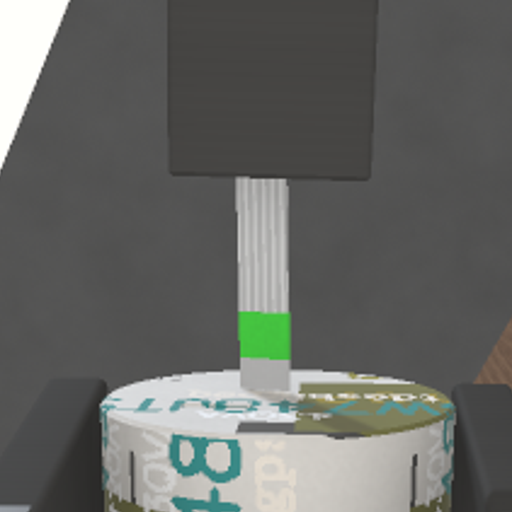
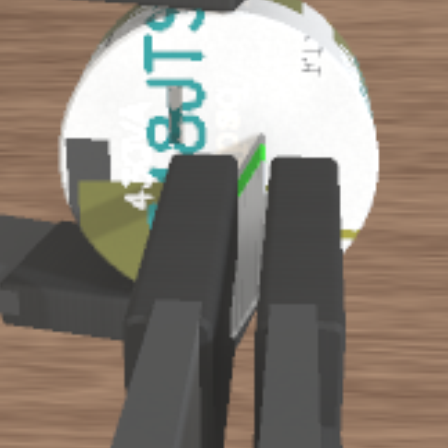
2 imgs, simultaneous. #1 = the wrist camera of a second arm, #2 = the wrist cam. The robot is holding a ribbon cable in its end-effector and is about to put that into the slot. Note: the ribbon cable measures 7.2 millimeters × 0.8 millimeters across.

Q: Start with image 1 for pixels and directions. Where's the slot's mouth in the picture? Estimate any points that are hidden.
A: (216, 405)
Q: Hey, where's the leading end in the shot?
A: (265, 388)
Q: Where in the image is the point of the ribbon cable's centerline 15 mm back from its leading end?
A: (263, 272)
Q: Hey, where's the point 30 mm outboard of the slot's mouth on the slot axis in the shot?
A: (214, 148)
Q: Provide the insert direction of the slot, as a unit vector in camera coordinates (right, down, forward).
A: [-0.01, 0.97, 0.23]
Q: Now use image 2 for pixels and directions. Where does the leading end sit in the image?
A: (249, 155)
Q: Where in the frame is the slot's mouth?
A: (174, 116)
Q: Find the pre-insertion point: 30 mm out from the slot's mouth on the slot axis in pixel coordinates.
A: (150, 209)
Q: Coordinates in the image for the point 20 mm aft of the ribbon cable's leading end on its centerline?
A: (249, 213)
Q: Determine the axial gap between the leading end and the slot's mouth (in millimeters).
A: 0.3
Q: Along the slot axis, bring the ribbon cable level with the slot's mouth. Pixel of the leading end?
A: (249, 154)
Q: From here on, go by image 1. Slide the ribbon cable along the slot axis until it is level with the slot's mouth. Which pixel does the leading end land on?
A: (265, 391)
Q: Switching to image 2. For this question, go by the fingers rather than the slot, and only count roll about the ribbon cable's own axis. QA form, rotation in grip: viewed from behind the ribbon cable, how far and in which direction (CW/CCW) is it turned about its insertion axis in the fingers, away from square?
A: 29° CW
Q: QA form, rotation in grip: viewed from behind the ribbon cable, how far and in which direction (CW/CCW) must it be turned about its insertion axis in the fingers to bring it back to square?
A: 29° CCW
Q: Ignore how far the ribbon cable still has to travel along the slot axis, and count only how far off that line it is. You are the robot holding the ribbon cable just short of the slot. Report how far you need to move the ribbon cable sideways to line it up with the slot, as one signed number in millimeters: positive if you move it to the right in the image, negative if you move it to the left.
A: -10.9 mm
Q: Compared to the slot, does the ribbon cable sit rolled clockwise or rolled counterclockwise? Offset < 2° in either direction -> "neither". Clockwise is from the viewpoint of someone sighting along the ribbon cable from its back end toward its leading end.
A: Clockwise
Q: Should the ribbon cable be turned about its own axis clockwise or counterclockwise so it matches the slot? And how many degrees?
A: 29° counterclockwise
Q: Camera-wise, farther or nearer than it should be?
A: Farther
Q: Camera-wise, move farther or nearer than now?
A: Nearer
